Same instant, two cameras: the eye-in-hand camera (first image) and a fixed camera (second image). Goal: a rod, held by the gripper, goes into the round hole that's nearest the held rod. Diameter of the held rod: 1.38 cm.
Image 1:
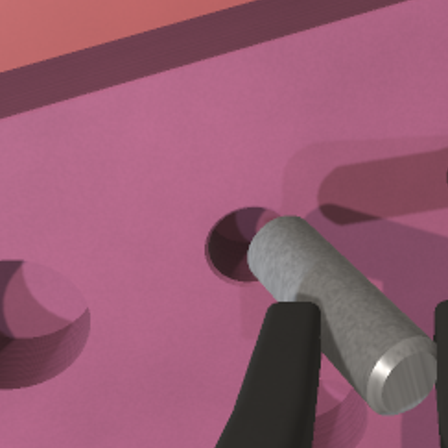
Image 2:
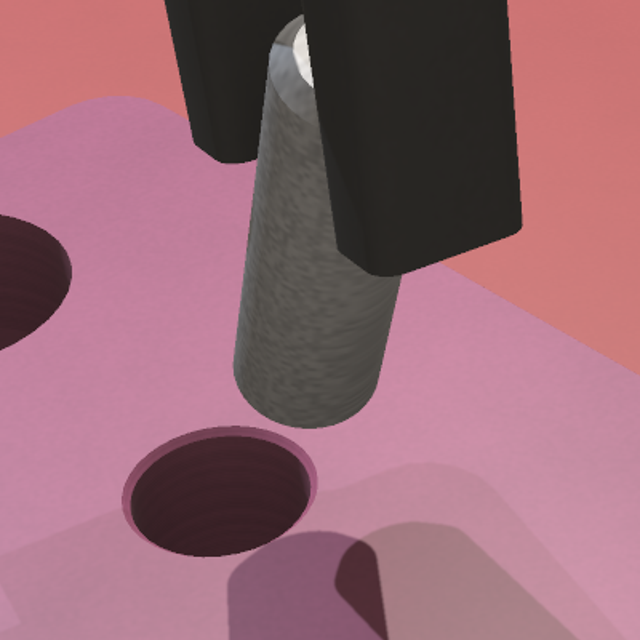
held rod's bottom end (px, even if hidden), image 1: (277, 244)
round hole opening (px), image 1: (252, 246)
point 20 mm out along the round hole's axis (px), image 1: (258, 301)
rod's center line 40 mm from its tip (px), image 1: (386, 357)
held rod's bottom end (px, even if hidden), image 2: (305, 375)
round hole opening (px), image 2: (220, 488)
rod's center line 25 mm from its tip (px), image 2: (331, 222)
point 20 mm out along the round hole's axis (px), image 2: (201, 329)
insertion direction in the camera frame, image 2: [-0.04, 0.83, 0.56]
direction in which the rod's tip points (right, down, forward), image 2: [-0.24, 0.60, 0.76]
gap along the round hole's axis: 13.8 mm
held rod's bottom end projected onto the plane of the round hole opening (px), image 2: (314, 483)
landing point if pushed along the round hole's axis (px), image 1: (272, 210)
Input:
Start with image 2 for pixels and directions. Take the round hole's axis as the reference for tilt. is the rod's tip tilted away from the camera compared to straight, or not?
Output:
yes
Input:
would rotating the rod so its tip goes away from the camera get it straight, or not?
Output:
no
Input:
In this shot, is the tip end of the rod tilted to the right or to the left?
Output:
It's tilted to the left.
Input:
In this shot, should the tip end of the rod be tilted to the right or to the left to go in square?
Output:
It should be tilted to the right.
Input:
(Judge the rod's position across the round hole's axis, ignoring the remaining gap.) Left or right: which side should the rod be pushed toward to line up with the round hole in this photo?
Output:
left
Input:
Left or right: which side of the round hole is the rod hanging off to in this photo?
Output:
right
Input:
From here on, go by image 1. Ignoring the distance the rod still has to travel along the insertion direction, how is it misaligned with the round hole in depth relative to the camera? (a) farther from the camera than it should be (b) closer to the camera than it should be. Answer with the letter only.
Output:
b
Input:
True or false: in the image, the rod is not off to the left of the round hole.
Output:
True
